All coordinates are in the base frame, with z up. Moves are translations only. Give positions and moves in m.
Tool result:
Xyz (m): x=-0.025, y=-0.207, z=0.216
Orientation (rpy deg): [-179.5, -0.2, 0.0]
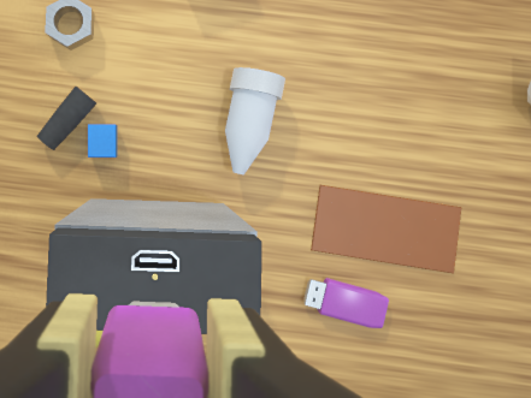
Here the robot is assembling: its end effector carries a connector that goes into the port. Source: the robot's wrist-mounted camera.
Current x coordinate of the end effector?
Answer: -0.025
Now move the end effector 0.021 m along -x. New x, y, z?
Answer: x=-0.046, y=-0.207, z=0.216
